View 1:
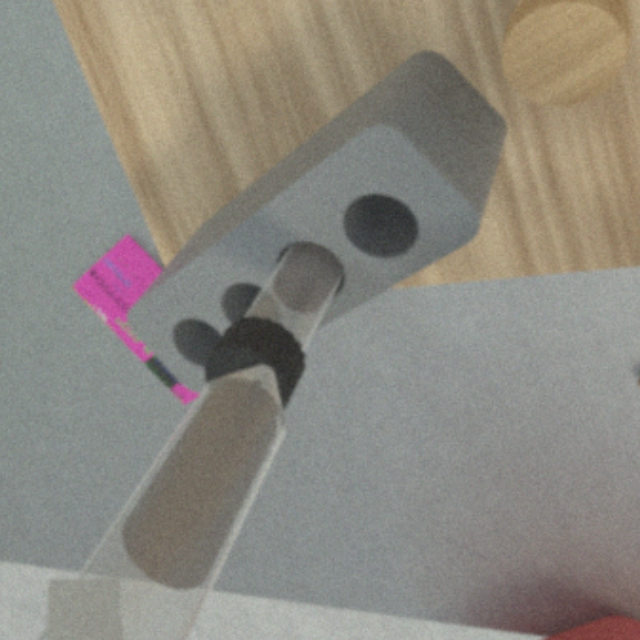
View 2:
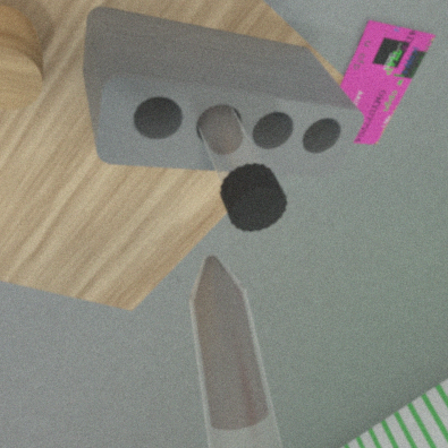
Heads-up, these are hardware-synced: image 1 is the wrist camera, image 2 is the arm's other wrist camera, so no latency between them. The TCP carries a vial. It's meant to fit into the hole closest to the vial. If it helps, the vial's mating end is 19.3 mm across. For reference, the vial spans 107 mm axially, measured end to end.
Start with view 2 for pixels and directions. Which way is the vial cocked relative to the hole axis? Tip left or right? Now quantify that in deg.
6.7° right
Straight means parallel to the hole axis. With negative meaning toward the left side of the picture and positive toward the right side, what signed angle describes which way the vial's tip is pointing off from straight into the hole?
+6.7°
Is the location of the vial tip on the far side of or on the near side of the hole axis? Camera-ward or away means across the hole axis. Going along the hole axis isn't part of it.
Far side
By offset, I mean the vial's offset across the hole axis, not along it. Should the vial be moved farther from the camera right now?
No
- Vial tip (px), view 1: (264, 374)
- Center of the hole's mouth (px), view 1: (378, 227)
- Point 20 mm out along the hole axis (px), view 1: (362, 260)
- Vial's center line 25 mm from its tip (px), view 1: (229, 436)
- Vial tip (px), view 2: (210, 257)
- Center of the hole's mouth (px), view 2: (158, 119)
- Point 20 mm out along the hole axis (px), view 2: (167, 146)
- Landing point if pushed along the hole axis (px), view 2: (168, 133)
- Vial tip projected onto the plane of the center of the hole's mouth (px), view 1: (349, 220)
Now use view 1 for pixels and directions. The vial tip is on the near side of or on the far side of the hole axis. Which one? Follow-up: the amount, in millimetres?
2.1 mm to the far side
